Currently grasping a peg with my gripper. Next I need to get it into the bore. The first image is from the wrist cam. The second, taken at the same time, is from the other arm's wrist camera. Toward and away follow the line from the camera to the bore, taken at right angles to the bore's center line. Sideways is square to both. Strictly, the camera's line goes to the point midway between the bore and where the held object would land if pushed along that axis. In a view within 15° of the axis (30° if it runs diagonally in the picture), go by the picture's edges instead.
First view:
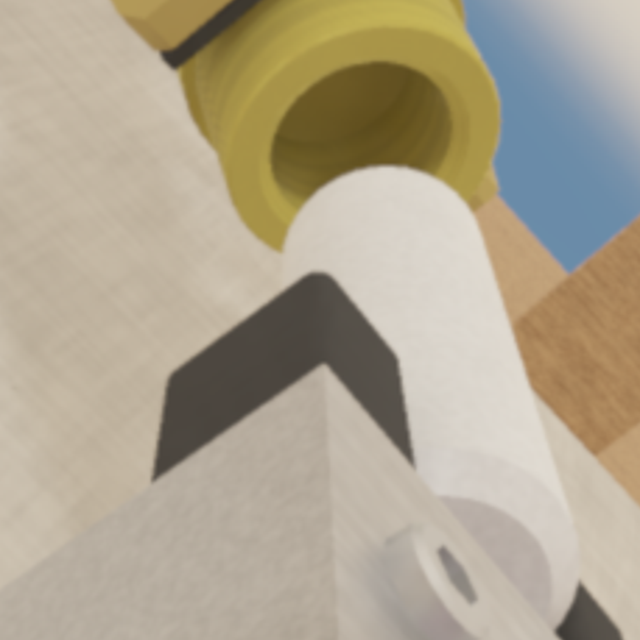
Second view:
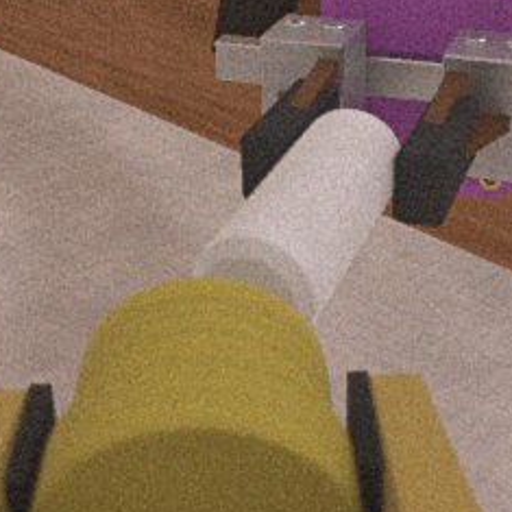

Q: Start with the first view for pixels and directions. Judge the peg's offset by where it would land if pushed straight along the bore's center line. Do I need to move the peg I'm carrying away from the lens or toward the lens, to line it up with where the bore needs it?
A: I need to move it away from the lens.

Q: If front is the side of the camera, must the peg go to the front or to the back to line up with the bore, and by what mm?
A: To the back, 5 mm.

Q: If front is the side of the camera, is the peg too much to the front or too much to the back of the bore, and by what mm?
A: Too much to the front, 5 mm.

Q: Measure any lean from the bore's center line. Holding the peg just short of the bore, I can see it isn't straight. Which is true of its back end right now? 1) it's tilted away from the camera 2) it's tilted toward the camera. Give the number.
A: 2

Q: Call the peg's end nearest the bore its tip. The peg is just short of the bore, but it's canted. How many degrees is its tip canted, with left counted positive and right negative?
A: -5°

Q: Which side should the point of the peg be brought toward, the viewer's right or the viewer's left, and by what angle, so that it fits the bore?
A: The viewer's left, 5°

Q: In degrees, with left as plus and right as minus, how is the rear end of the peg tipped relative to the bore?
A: +5°

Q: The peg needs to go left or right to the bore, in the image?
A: Right
